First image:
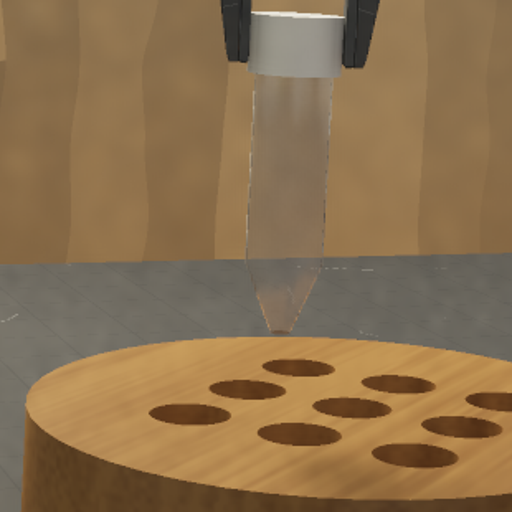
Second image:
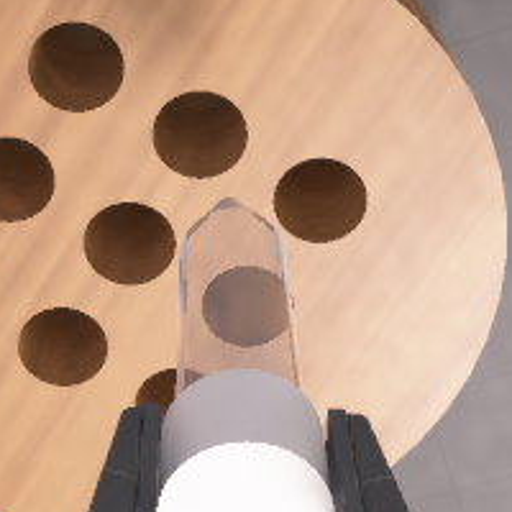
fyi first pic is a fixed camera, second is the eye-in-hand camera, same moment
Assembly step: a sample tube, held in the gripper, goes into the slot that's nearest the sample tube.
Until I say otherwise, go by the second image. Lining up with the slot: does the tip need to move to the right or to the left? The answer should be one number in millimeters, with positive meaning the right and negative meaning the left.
-4.1
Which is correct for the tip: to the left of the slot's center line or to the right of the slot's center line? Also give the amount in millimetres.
right, 4.1 mm
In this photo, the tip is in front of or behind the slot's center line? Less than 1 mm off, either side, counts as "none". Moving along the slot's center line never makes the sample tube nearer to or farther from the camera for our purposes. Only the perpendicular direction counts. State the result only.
behind
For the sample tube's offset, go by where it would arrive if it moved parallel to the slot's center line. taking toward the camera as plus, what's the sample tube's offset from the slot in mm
-2.7 mm
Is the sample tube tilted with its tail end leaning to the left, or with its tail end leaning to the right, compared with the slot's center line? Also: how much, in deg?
0 deg
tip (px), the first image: [279, 332]
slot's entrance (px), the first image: [299, 434]
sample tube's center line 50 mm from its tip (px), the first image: [295, 46]
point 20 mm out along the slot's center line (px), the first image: [305, 320]
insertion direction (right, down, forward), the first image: [-0.06, 1.00, 0.07]
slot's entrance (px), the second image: [200, 135]
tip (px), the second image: [230, 207]
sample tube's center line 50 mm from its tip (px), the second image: [243, 473]
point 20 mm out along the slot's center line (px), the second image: [200, 201]
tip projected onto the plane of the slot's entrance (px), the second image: [227, 150]
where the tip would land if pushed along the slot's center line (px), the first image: [274, 429]
